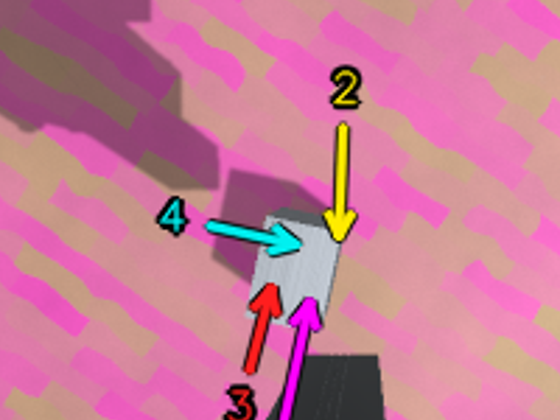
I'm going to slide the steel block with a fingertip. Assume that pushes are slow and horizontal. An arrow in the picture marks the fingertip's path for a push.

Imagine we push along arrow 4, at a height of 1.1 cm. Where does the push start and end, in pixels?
From [210, 225] to [295, 244]

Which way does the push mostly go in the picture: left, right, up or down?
right

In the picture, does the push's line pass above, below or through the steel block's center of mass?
Above it

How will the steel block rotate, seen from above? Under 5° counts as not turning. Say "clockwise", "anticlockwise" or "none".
clockwise
